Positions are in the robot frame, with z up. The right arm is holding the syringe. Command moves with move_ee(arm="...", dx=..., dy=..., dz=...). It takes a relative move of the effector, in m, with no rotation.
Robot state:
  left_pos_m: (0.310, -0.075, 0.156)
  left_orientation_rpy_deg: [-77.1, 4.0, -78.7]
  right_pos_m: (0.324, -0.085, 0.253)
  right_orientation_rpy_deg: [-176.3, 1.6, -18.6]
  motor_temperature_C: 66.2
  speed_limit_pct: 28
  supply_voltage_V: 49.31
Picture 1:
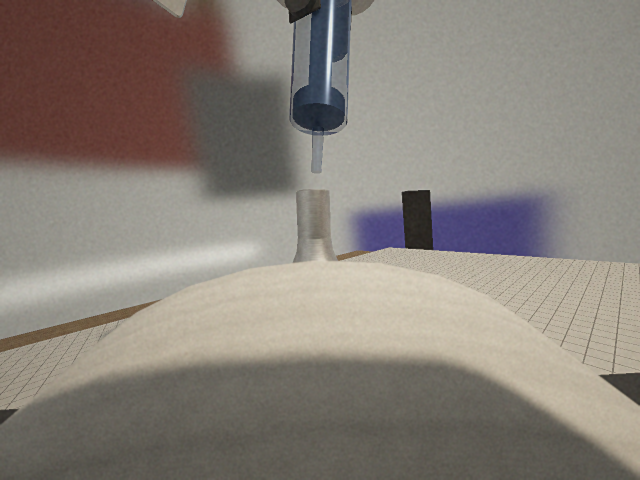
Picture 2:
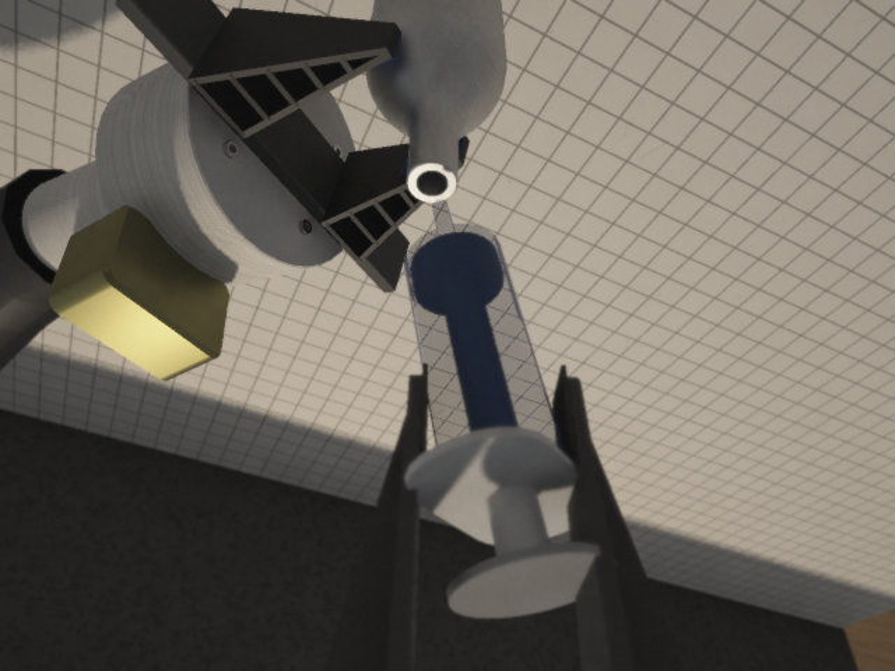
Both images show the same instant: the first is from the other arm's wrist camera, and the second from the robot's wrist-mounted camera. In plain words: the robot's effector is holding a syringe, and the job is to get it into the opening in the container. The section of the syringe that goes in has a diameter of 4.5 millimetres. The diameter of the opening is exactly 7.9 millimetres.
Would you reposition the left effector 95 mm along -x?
move_ee(arm="left", dx=-0.095, dy=0.000, dz=0.000)
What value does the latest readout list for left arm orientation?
[-77.1, 4.0, -78.7]
